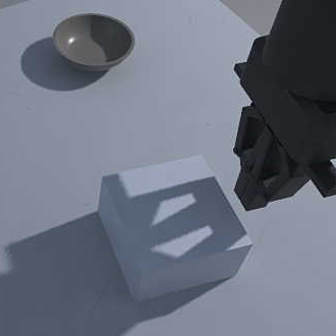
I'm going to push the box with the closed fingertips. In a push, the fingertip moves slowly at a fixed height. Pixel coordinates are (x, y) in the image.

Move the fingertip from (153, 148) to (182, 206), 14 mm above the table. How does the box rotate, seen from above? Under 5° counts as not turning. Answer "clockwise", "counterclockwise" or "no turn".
clockwise
